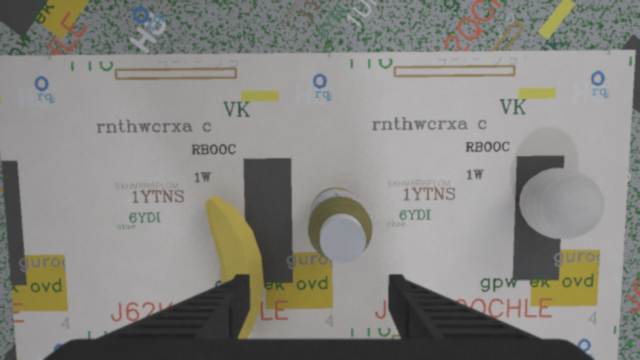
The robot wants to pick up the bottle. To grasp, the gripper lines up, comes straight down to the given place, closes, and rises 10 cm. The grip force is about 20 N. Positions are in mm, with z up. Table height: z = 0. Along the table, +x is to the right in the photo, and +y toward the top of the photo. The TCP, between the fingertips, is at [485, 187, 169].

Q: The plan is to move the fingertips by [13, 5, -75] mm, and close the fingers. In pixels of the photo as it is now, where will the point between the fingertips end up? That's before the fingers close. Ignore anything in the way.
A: [339, 238]

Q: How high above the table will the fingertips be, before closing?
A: 94 mm

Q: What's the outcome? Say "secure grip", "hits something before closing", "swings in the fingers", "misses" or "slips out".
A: secure grip
